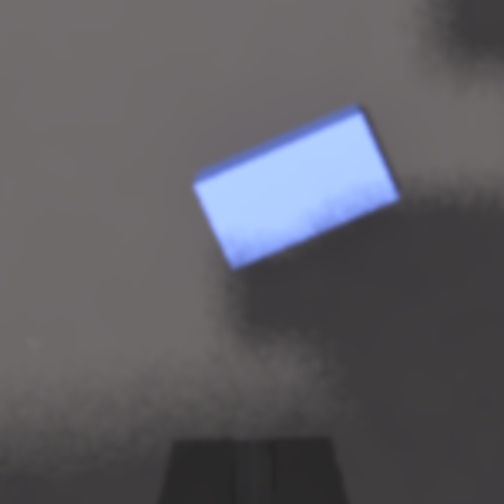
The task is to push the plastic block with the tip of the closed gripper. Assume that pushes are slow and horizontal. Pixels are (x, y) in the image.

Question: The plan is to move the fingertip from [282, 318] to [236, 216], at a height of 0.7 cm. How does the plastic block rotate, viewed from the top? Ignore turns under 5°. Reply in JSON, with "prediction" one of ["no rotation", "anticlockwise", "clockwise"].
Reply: {"prediction": "clockwise"}
